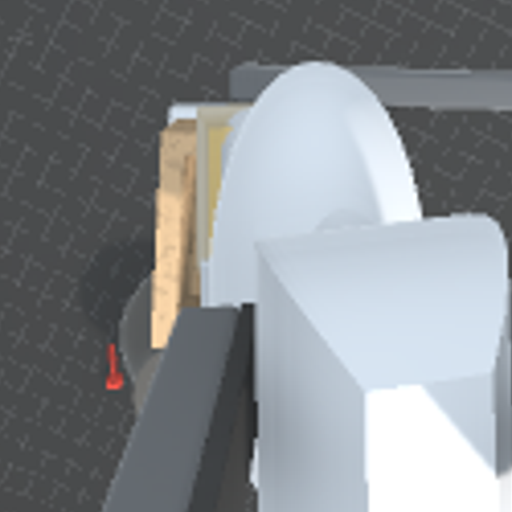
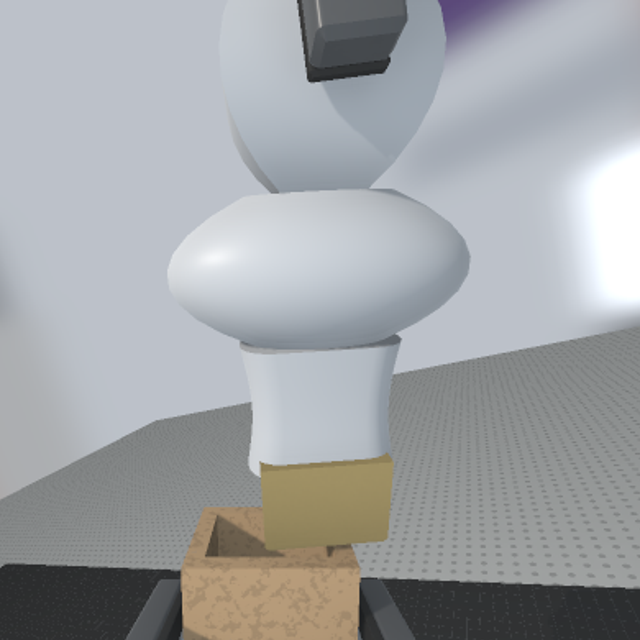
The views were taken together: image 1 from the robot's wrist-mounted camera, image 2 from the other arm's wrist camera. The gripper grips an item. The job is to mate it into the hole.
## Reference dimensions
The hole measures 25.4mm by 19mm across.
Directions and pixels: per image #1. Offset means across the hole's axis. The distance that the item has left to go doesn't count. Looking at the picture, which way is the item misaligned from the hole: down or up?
Up

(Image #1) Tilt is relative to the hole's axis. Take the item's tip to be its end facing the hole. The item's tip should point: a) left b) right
b

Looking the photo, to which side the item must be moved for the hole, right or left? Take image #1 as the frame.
Left

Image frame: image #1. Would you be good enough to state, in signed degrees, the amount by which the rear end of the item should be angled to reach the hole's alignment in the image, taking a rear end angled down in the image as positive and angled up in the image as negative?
-3.0°

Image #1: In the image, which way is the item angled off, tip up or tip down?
Tip up

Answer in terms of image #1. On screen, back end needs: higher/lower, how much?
Higher, 3.0°

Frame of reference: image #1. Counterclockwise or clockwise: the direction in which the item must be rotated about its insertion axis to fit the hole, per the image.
clockwise

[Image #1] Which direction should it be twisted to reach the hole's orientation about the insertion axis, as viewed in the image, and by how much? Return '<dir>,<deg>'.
clockwise,3.1
